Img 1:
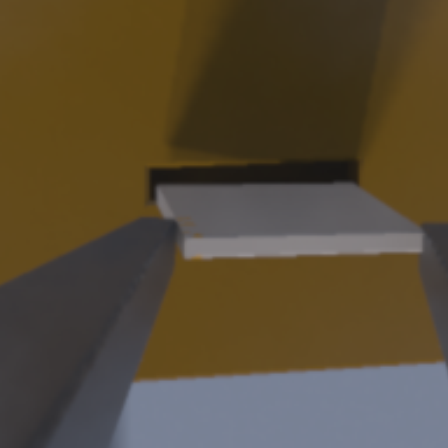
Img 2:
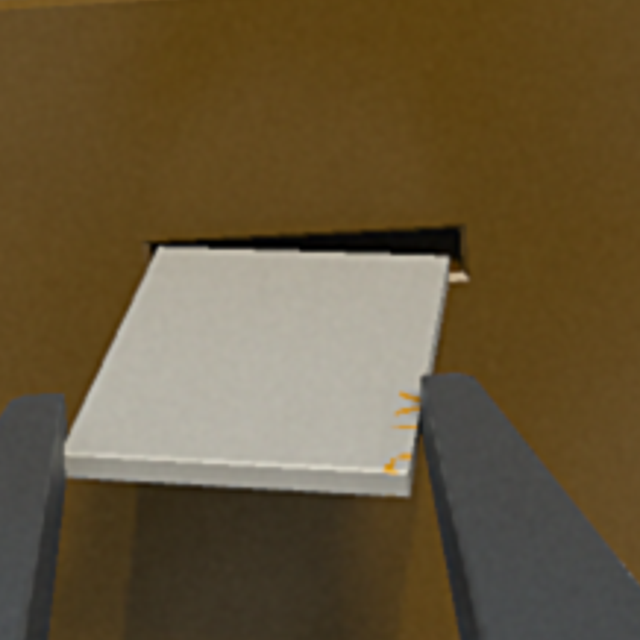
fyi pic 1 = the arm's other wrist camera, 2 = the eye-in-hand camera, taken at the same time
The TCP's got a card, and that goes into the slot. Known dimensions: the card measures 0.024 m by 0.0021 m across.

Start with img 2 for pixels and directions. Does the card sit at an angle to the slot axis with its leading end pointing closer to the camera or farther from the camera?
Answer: Closer
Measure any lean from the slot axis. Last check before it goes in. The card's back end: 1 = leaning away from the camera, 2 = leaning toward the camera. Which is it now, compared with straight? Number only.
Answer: 1
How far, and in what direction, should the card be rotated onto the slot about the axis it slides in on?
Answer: 2 degrees counterclockwise
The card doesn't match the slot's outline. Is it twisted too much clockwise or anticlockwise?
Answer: clockwise
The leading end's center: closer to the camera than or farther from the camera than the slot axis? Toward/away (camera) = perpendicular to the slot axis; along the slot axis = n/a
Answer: Closer
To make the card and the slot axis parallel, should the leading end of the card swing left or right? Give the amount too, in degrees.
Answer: Left, 6 degrees
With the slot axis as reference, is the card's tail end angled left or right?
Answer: Left
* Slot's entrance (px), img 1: (255, 180)
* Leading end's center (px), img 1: (257, 193)
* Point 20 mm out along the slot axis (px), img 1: (265, 211)
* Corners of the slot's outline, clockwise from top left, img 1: (148, 168), (359, 160), (360, 193), (149, 201)
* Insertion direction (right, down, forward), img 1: [-0.17, -0.02, 0.98]
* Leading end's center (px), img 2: (302, 262)
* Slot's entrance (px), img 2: (304, 260)
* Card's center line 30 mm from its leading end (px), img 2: (237, 459)
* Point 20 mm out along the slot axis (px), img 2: (292, 378)
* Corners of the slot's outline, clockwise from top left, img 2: (148, 246), (460, 230), (462, 275), (154, 290)
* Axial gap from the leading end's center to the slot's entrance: 0.2 cm
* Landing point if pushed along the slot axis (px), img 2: (303, 249)
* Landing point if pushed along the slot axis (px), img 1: (255, 189)
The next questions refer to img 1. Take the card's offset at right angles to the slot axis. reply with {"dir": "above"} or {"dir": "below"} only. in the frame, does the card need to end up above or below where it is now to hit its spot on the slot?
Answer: {"dir": "above"}
